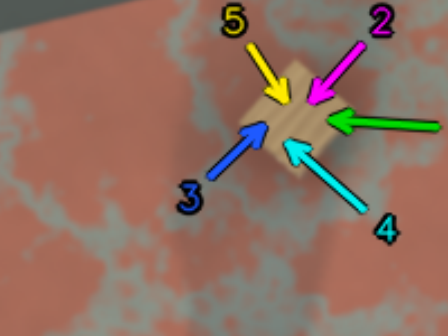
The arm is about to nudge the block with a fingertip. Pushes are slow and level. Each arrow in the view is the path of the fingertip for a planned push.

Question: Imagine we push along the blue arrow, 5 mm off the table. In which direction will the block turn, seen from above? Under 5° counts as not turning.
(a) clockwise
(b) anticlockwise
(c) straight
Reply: a
